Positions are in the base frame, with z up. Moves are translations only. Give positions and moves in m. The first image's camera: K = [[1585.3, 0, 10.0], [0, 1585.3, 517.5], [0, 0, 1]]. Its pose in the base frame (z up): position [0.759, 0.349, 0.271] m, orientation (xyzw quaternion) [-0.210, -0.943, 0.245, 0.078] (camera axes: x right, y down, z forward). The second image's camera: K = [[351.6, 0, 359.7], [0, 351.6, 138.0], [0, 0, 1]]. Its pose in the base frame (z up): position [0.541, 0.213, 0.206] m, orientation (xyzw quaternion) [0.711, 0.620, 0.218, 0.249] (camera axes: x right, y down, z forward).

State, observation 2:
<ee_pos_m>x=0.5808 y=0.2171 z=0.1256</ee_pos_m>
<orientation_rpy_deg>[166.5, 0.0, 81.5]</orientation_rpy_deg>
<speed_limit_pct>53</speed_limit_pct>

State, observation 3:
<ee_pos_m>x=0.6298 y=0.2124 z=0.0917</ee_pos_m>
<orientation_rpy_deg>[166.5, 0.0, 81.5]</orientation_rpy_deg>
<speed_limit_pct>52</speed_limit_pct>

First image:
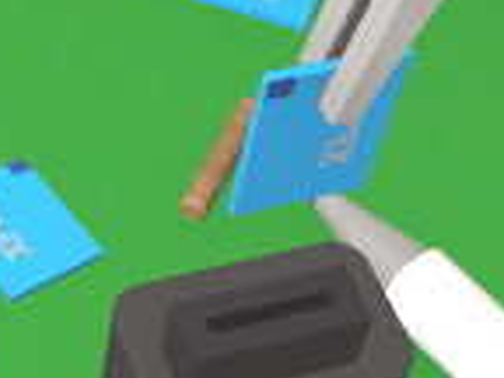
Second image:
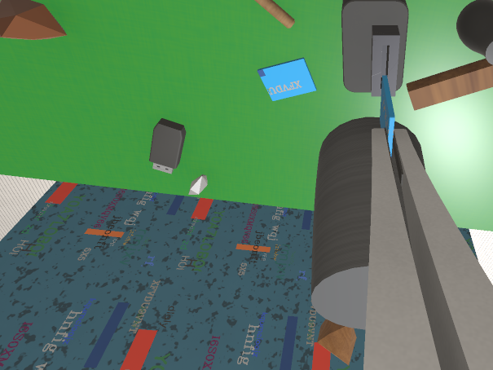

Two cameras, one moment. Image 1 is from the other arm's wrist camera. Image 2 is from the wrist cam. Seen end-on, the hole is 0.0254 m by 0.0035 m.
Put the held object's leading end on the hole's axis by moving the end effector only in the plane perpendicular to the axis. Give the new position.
x=0.6295 y=0.2148 z=0.0917
